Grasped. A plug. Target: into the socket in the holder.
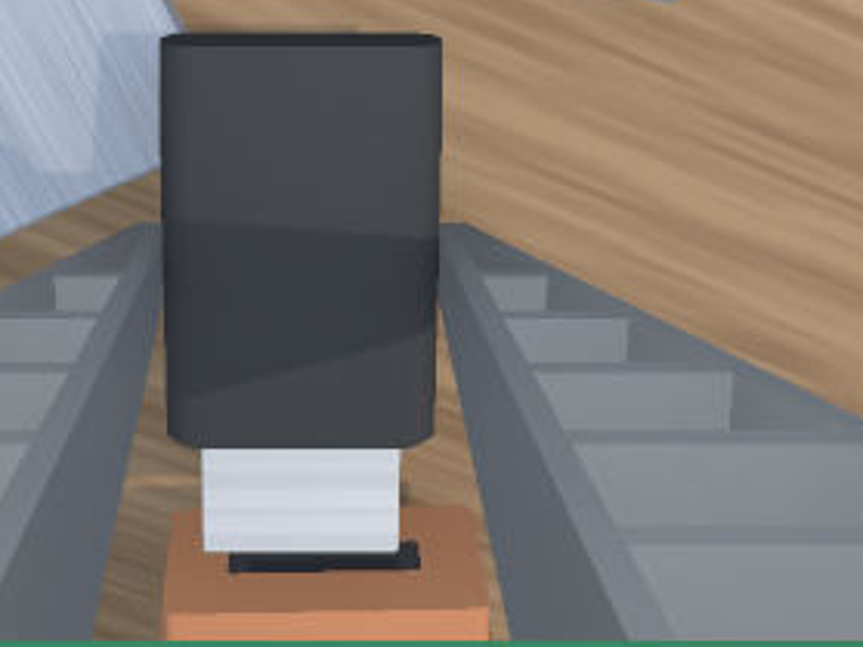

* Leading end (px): (300, 542)
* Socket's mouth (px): (324, 556)
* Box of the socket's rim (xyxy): [227, 540, 421, 573]
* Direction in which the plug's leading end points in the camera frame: [0.00, 0.97, 0.26]
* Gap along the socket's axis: 4 mm
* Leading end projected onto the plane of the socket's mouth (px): (301, 572)

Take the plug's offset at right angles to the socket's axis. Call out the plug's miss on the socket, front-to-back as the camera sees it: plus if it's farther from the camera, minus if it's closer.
-3 mm

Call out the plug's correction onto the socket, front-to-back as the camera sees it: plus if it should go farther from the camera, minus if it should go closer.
+3 mm

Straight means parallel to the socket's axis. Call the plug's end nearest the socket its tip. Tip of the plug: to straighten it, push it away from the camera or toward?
Away

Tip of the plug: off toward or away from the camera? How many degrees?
Toward, 8.2°

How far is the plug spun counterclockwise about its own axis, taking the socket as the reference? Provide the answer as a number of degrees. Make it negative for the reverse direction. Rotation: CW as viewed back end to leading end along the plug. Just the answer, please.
-0.6

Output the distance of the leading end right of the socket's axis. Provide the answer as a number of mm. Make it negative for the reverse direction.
-2

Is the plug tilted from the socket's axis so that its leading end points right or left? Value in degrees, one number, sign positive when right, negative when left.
-0.8
